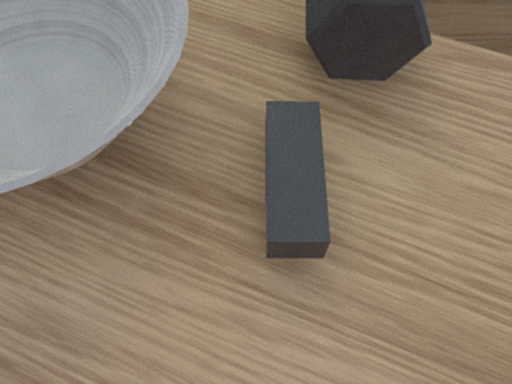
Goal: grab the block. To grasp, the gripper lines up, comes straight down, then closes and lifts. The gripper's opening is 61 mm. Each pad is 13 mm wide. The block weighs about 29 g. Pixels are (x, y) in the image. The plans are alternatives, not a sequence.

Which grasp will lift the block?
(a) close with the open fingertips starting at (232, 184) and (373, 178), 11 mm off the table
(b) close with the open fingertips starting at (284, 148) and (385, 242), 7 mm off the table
(a)
